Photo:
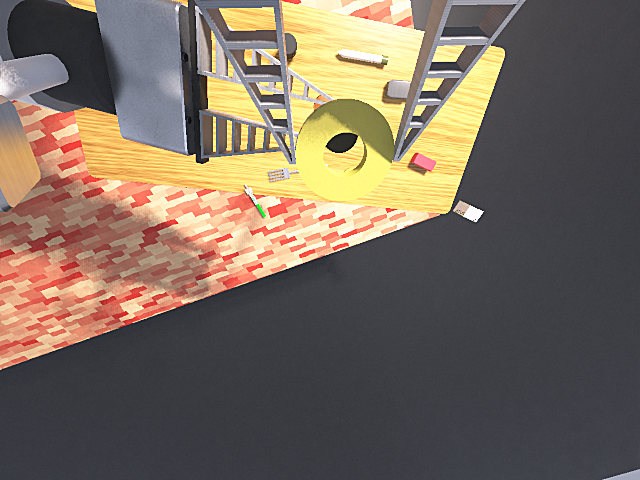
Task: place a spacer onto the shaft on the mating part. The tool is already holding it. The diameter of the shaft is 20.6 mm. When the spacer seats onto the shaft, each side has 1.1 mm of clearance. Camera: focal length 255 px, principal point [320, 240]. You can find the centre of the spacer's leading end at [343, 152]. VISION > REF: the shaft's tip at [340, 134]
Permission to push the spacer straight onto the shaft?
Not yet. Shift the spacer 7 mm up in the image. Then guide it straight on.

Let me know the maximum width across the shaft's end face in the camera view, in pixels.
39 px

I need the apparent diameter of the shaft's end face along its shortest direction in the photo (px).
36 px

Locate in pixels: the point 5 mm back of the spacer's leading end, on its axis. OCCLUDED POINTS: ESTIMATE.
[344, 154]

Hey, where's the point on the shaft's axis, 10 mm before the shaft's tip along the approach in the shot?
[342, 138]

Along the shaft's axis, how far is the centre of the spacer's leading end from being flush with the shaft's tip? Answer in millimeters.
Unclear when looking along the axis: probably 5 to 22 mm. A look from the side would help.

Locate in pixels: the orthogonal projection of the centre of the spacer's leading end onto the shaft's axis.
[342, 138]

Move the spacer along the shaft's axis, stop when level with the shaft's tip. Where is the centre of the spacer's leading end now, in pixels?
[340, 146]
